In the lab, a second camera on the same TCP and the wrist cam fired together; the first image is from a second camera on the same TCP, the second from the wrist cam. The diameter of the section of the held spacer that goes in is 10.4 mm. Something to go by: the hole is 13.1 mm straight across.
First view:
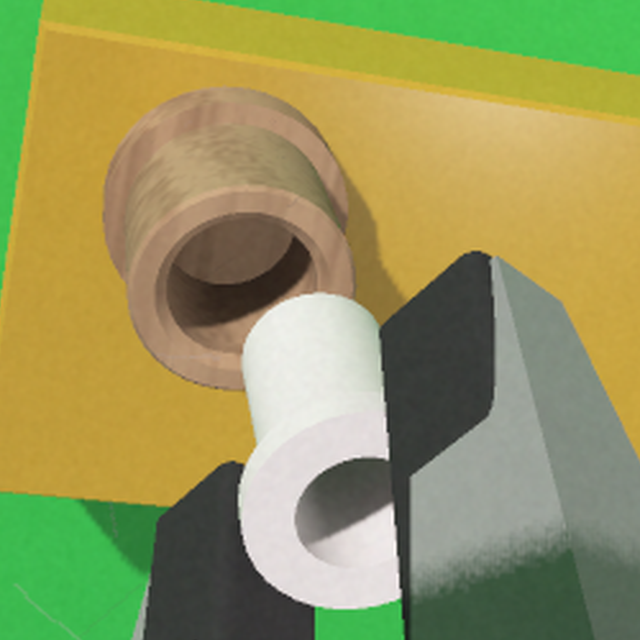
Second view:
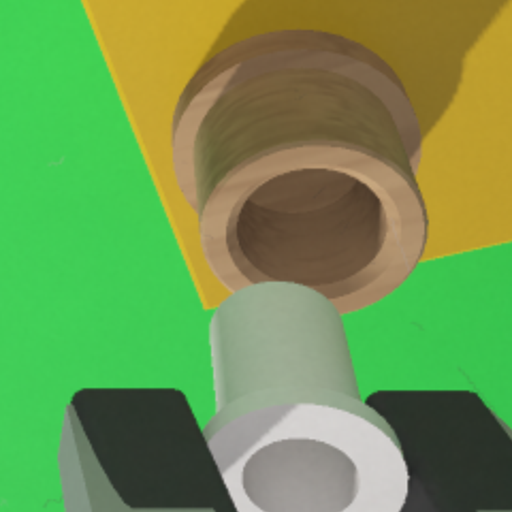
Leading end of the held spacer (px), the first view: (314, 358)
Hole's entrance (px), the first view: (243, 293)
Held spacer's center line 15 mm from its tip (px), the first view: (353, 486)
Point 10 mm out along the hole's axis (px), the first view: (257, 353)
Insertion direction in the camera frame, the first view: [-0.13, -0.38, 0.92]
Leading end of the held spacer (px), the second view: (276, 333)
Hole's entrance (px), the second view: (312, 234)
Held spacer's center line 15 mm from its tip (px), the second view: (296, 456)
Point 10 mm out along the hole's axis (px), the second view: (326, 296)
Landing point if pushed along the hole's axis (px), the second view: (258, 223)
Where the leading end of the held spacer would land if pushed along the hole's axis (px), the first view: (282, 253)

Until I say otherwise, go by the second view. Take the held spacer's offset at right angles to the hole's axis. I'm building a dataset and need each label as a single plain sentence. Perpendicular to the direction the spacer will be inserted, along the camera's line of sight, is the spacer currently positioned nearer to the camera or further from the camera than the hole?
It is positioned nearer to the camera.

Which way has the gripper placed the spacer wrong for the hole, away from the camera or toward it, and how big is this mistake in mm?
Toward the camera, 2.0 mm.
